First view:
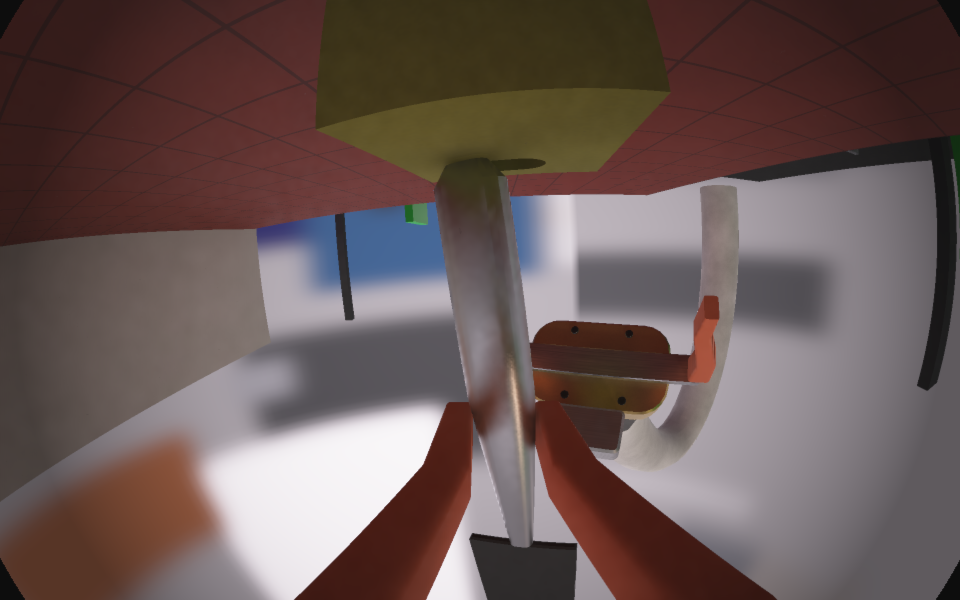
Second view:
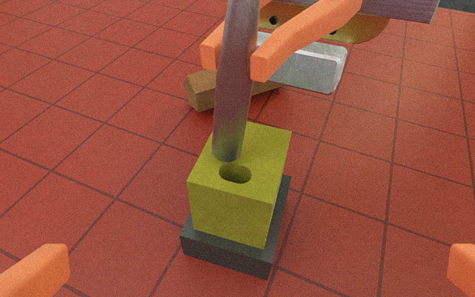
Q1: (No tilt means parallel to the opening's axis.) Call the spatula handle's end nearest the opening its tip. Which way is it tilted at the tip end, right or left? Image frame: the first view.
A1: left
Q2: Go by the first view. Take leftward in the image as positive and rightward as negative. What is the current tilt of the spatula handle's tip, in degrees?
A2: 4.8°
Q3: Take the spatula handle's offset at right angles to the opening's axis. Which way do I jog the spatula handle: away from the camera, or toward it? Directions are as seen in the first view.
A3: away
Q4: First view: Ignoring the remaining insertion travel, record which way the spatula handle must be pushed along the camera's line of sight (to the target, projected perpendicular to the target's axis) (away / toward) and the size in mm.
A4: Away, 6.3 mm
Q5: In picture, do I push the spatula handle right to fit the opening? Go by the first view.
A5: Yes
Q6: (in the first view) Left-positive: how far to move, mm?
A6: -7.9 mm
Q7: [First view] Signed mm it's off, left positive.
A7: 7.9 mm
